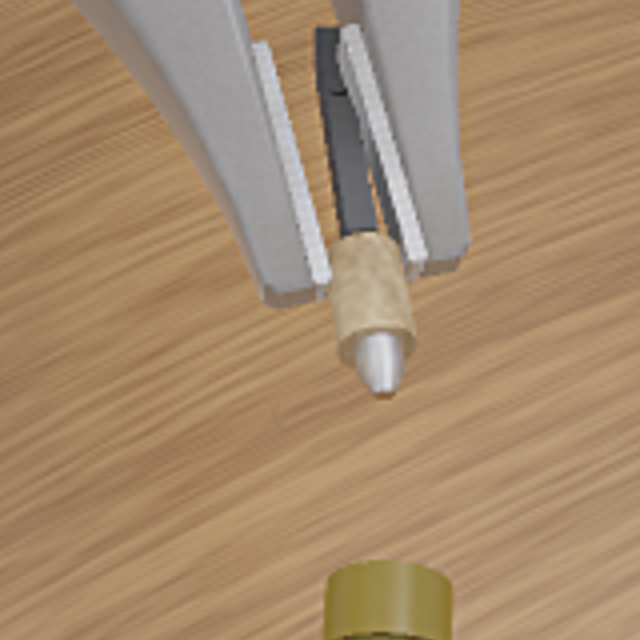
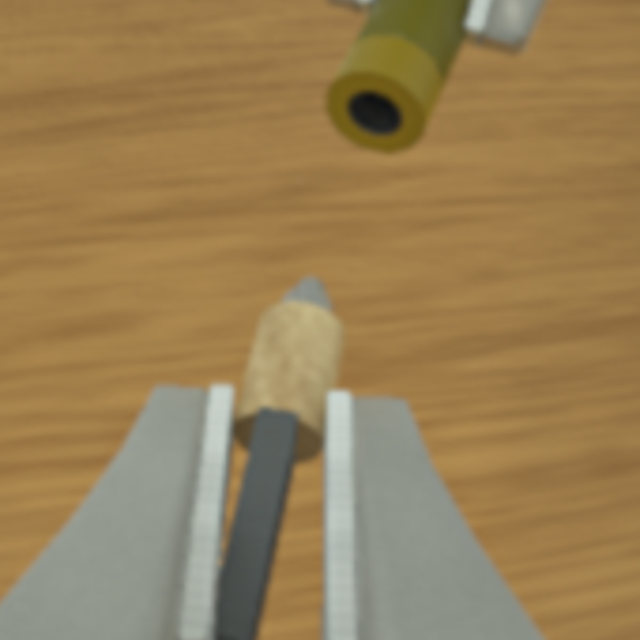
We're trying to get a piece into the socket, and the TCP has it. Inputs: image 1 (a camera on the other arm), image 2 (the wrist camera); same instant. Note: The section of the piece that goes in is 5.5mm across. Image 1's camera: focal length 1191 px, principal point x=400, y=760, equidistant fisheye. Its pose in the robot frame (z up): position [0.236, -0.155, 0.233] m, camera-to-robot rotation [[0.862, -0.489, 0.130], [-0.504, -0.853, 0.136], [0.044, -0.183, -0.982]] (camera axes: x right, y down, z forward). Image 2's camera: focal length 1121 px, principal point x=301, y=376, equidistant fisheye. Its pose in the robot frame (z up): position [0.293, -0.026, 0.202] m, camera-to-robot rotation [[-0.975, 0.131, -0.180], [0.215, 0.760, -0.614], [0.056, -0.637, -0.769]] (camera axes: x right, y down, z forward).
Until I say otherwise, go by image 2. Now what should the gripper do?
Swing the piece's back end 10 degrees to the left and 4 degrees away from the viewer, pivoting on its leading end. Shift the piece 2 mm to the left and 3 mm toward the viewer. Then slide it straight in.
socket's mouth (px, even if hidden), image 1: x=389, y=588
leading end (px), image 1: x=385, y=395
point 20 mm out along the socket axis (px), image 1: x=397, y=412
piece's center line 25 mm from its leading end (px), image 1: x=356, y=220
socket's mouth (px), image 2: x=374, y=113
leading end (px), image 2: x=312, y=284
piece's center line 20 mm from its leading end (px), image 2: x=276, y=444
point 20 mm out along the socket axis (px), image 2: x=315, y=232
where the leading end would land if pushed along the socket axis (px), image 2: x=383, y=136
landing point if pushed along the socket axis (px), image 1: x=375, y=600
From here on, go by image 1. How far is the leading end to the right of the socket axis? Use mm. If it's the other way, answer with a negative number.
-1
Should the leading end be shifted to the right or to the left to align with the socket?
right
